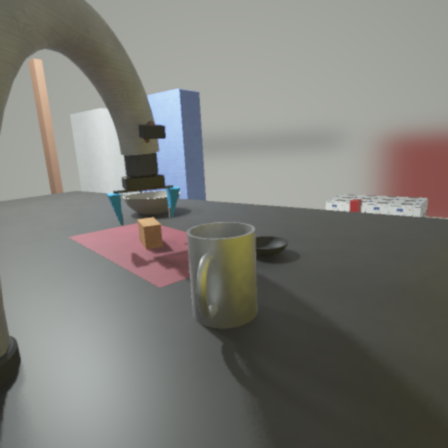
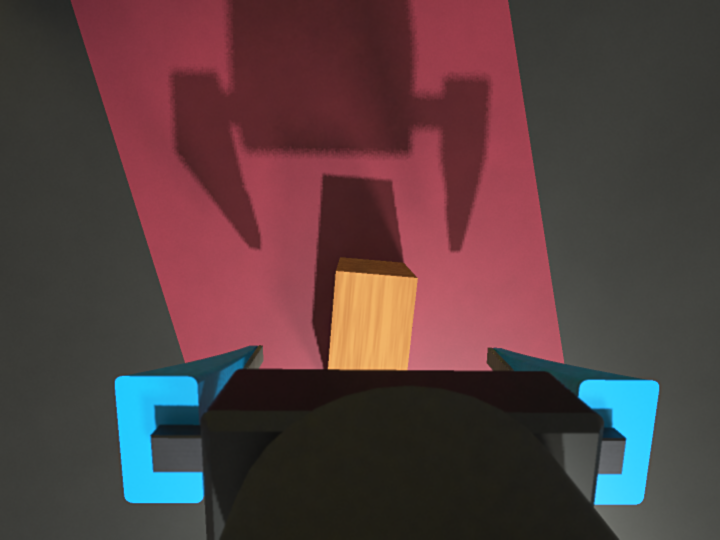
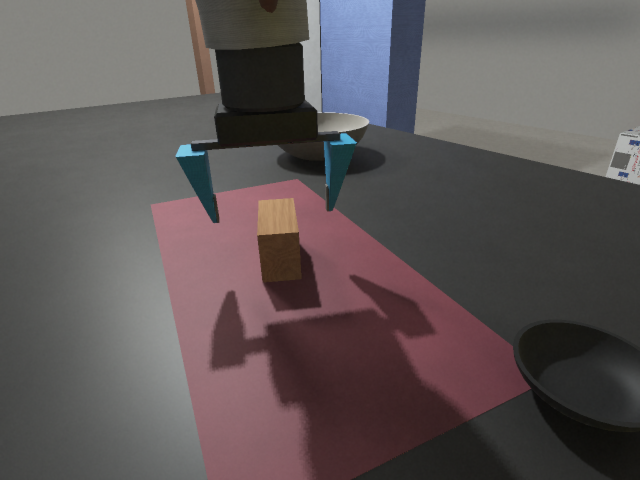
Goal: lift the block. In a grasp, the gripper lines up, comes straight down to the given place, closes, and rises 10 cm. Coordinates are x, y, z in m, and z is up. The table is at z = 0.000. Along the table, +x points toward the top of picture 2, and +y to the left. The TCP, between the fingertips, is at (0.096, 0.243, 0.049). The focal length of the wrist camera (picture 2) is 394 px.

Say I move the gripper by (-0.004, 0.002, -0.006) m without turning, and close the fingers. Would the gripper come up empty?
No
